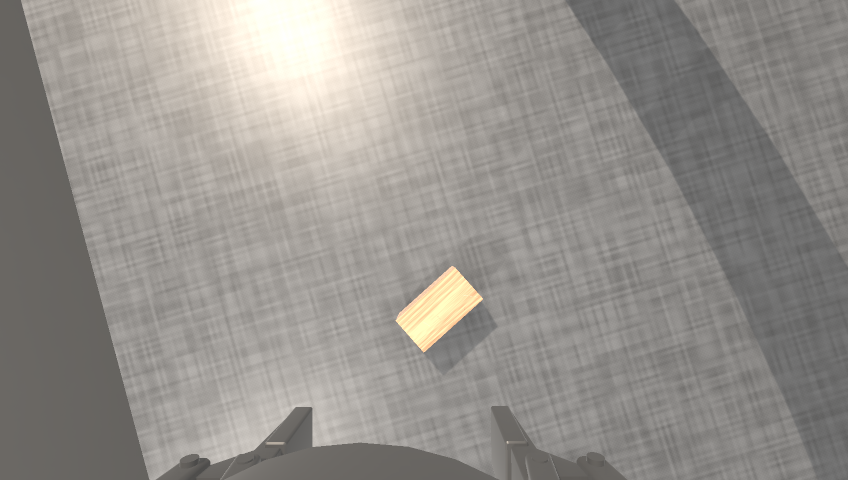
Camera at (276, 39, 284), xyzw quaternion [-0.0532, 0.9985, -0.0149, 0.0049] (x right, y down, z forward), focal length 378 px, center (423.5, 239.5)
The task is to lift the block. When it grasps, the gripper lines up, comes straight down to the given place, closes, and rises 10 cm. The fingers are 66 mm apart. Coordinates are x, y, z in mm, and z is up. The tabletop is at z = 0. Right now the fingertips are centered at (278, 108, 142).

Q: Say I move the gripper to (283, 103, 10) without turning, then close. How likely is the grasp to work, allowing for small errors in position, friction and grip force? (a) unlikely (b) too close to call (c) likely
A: a

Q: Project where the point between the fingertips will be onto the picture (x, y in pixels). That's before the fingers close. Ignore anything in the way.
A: (408, 339)

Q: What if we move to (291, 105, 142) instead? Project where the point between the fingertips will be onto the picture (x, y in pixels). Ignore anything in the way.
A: (368, 425)

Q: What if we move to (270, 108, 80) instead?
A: (424, 381)
